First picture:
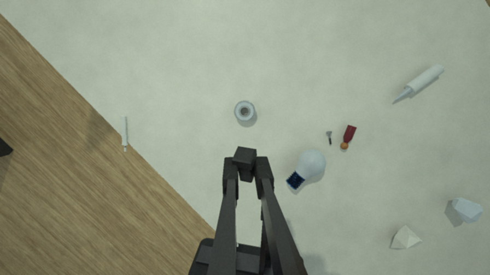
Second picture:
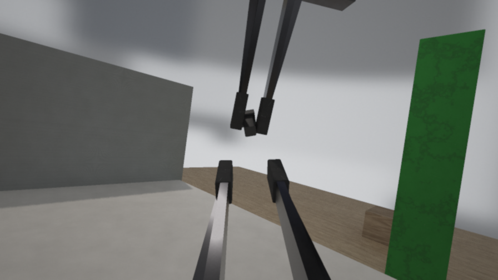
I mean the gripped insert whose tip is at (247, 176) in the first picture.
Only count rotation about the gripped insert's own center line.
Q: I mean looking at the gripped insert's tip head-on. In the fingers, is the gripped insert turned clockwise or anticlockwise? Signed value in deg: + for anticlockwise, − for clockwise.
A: 20
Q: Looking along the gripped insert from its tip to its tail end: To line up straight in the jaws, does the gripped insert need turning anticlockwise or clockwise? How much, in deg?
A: Clockwise, 20 degrees
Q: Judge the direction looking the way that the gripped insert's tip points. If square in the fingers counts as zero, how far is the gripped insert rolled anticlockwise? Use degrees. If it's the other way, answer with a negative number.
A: -20
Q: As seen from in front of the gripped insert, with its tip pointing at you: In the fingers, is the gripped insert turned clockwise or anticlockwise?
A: Anticlockwise
